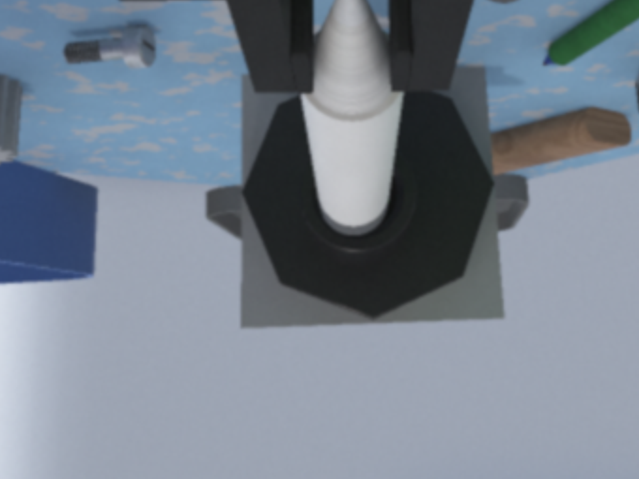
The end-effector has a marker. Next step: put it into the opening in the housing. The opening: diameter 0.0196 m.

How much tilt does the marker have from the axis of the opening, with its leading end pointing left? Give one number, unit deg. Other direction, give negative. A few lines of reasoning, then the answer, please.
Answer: Leading end at (353, 202)
50 mm back along its center line: (352, 148)
If it were straight, that would be at (351, 161)
The difference has a component of 1.4 px right
At about 5.25 px/mm, that's 1.4 / 5.25 = 0.3 mm
Its back end leans asin(0.3 / 50) = 0° that way
Answer: 0
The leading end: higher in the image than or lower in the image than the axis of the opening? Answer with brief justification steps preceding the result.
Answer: Leading end at (353, 202), opening at (357, 192)
Gap along the axis ≈ 8.4 mm
Pushed straight in, it lands at (354, 207)
Its miss has a component of 15.7 px toward the bottom of the picture
Scale that way ≈ 4.04 px/mm
Offset = 15.7 / 4.04 = 3.9 mm
Answer: lower
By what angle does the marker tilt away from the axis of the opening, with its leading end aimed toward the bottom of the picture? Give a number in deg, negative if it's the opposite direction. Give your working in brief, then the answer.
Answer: Leading end at (353, 202)
50 mm back along its center line: (352, 148)
If it were straight, that would be at (351, 161)
The difference has a component of 13.1 px toward the top of the picture
At about 5.17 px/mm, that's 13.1 / 5.17 = 2.5 mm
Its back end leans asin(2.5 / 50) = 3° that way, so its leading end points toward the bottom of the picture
Answer: +3
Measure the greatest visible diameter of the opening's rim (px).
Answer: 79 px
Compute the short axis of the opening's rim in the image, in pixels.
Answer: 78 px
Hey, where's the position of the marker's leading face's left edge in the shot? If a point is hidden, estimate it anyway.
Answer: (324, 202)
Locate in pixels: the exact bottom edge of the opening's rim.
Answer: (357, 231)
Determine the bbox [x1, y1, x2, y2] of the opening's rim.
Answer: [318, 153, 397, 231]
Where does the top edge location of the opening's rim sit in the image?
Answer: (357, 153)
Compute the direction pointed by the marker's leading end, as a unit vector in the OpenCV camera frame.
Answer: [-0.01, 0.36, 0.93]
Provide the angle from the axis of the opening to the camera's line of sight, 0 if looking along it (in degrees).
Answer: 9°
